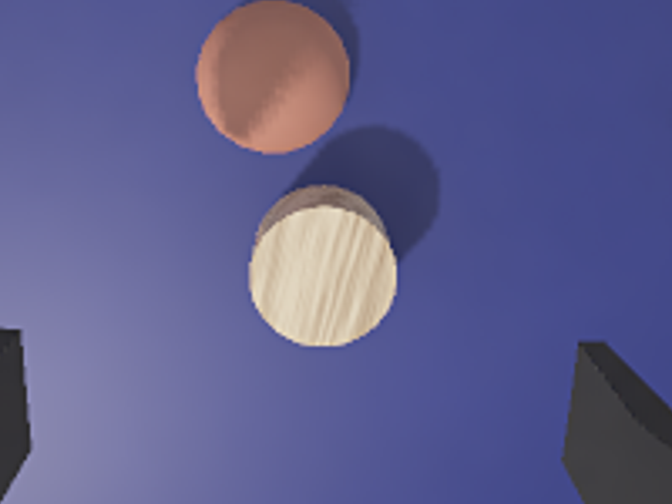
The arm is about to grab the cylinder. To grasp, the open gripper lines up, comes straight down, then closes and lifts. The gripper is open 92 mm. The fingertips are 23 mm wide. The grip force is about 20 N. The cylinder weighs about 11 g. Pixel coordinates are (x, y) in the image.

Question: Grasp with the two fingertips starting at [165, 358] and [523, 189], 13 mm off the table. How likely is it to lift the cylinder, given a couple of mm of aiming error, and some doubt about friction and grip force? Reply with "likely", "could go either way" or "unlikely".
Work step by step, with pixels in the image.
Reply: Way in: clear.
The fingers overlap it by 9 mm from their tips.
Width at the pads: 31 mm
Once gripped, the pads press on it head-on.
Weight: about 11 g
Center of mass: [322, 263], 4 mm horizontally from the middle of where it's gripped
The pads can hold that.
Answer: likely
